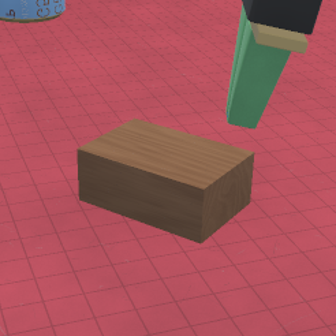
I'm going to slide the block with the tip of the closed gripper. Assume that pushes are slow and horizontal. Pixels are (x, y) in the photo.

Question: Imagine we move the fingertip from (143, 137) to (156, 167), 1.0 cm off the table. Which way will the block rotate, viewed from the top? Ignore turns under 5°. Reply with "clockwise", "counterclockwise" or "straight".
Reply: counterclockwise
